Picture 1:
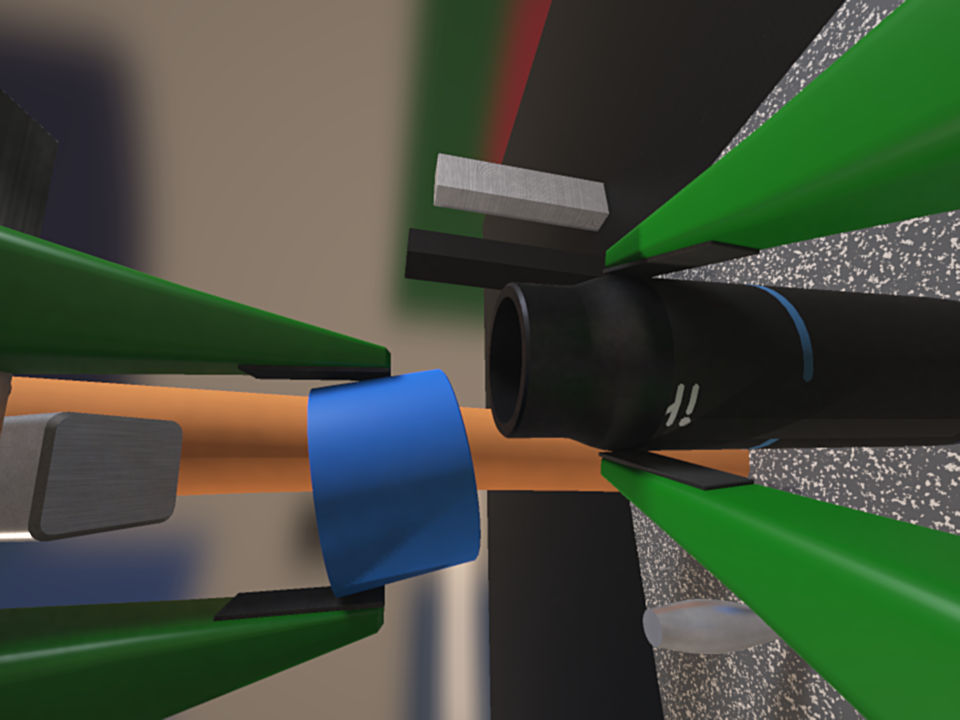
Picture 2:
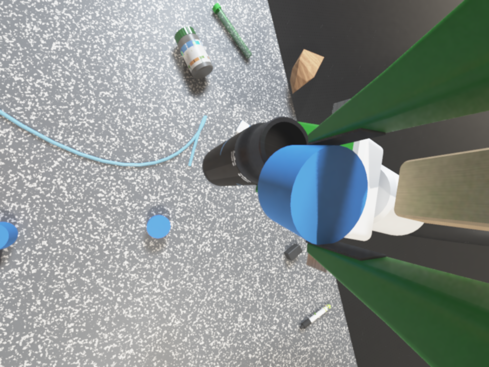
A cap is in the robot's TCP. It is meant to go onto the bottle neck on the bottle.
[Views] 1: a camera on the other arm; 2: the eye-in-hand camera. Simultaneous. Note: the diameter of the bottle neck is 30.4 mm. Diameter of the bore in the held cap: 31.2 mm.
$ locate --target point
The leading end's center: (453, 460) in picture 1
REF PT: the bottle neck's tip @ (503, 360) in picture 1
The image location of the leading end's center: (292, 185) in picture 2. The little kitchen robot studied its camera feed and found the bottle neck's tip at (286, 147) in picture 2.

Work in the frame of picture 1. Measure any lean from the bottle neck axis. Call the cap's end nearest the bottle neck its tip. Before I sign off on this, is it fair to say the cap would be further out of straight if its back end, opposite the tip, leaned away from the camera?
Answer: No
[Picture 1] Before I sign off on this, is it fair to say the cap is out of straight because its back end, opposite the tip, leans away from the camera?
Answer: No
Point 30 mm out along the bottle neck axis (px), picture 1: (344, 355)
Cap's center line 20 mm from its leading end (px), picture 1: (345, 483)
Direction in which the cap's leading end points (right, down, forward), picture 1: [0.96, -0.14, 0.25]
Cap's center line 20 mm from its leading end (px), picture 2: (326, 194)
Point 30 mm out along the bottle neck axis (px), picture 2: (333, 132)
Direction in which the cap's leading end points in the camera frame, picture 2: [-0.41, -0.16, 0.90]
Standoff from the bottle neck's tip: 9.5 mm
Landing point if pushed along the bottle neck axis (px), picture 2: (281, 186)
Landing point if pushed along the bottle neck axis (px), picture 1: (502, 459)
